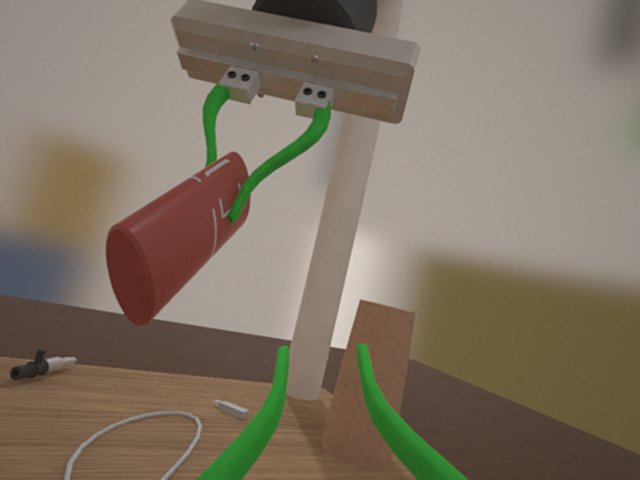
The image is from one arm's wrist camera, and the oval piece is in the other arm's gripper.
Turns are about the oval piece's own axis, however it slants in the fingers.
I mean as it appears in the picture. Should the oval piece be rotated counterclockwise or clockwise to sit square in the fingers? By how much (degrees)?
clockwise, 4 degrees
